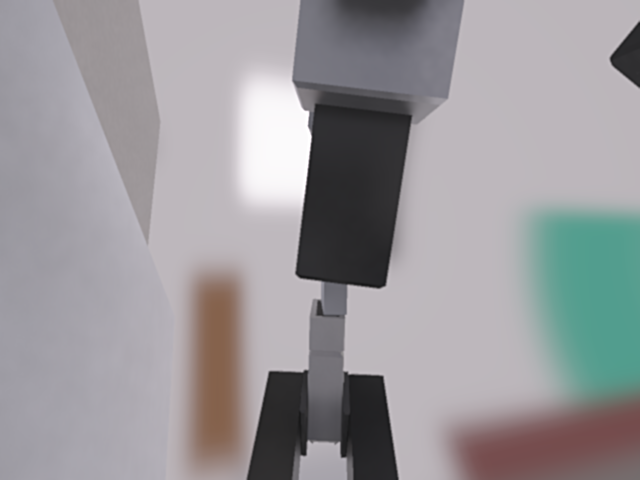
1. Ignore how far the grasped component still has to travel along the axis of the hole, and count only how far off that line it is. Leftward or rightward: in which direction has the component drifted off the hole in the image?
Rightward
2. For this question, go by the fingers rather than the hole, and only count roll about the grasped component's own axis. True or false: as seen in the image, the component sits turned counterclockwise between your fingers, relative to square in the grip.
True
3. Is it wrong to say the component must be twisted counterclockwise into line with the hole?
Yes
